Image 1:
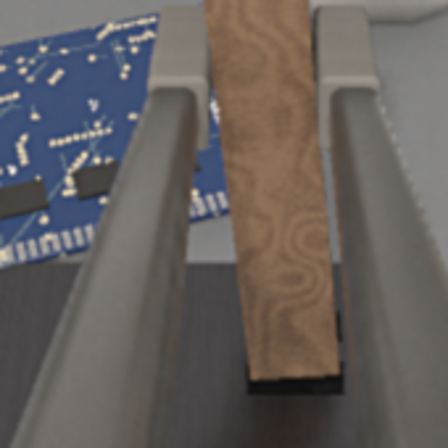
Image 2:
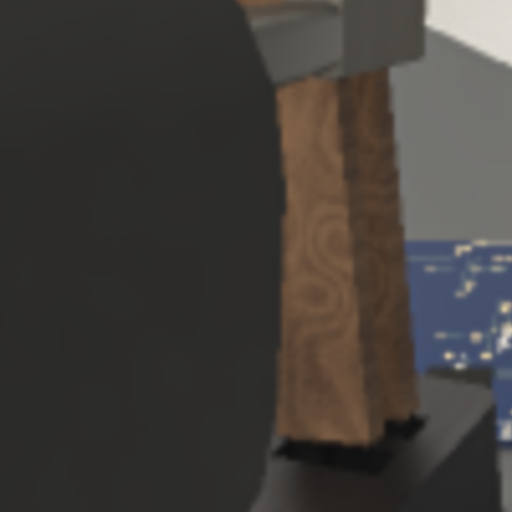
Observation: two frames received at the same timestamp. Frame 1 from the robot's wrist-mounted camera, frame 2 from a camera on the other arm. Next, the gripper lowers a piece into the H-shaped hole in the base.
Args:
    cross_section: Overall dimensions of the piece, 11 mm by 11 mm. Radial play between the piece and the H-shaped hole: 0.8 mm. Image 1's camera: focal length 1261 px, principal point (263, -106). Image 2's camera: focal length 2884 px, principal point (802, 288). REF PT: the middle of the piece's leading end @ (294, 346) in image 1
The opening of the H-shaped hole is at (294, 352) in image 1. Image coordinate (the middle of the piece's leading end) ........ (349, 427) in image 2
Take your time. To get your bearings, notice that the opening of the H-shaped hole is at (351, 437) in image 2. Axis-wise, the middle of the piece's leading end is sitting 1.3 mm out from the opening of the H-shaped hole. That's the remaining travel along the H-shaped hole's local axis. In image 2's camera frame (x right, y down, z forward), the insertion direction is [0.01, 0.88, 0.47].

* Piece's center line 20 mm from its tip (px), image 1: (282, 225)
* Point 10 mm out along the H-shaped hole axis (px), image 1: (295, 302)
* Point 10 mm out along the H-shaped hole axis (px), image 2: (342, 354)
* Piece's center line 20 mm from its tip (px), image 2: (331, 246)
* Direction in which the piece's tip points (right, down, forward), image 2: [0.04, 0.95, 0.30]
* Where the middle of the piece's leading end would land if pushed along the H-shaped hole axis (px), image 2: (350, 437)
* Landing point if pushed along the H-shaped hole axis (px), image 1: (294, 353)
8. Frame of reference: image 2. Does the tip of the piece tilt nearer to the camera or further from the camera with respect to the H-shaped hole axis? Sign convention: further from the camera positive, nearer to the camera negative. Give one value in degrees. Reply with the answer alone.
-10
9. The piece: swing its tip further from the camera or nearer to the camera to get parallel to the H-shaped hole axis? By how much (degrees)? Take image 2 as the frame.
10 deg further
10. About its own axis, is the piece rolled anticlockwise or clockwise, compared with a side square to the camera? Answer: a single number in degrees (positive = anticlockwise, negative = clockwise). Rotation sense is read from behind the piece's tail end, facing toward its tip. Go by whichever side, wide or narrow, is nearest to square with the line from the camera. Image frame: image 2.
-31
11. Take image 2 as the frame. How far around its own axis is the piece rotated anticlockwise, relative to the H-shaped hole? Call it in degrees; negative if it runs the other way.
0
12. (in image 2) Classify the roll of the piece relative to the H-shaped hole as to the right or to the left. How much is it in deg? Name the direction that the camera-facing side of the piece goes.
0 deg
